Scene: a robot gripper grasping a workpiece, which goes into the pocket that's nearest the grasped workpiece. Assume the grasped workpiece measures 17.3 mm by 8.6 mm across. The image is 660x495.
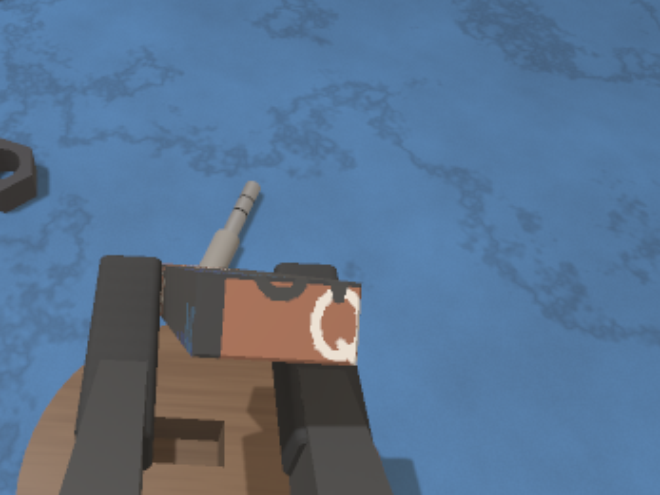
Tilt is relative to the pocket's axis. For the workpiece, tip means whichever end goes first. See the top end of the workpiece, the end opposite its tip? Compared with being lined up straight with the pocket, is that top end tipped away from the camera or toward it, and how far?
Toward the camera, 33 degrees.
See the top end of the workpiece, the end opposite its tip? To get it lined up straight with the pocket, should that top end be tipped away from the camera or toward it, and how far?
Away from the camera, 33 degrees.
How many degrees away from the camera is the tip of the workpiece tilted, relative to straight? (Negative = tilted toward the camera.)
33°
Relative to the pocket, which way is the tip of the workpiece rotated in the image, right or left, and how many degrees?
Left, 9 degrees
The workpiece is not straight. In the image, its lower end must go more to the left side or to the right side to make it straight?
right
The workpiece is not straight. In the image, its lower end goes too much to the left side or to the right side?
left
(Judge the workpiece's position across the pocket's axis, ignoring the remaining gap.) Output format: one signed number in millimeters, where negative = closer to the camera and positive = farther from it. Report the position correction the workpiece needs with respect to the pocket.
-12.6
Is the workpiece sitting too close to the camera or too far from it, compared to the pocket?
Too far
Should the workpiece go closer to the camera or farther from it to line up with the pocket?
Closer
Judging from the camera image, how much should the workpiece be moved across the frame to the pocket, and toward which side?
2.8 mm toward the right
